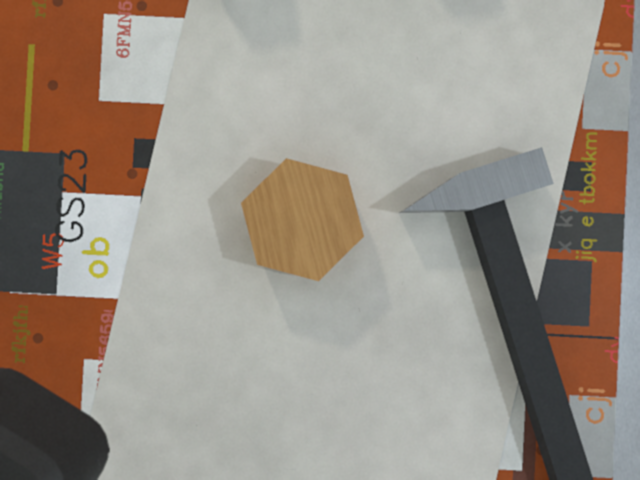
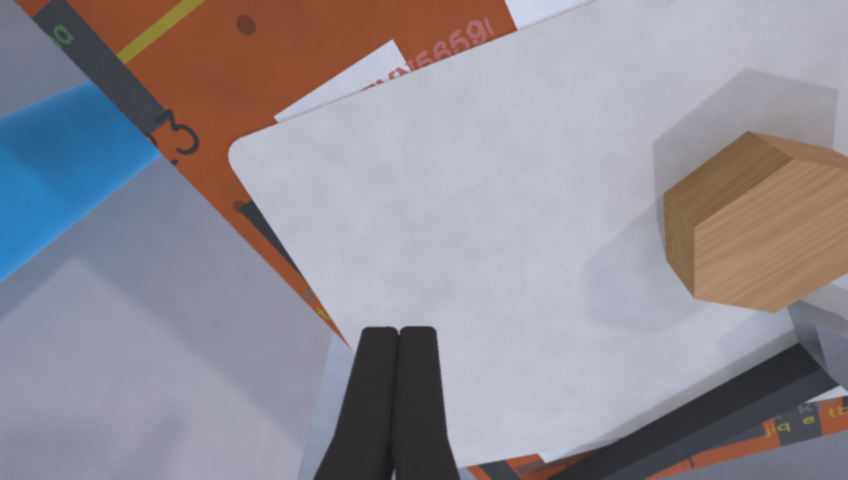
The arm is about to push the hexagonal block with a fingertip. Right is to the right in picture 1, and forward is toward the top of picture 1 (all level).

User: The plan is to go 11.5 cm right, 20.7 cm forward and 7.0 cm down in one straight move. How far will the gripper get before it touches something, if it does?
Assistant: All the way
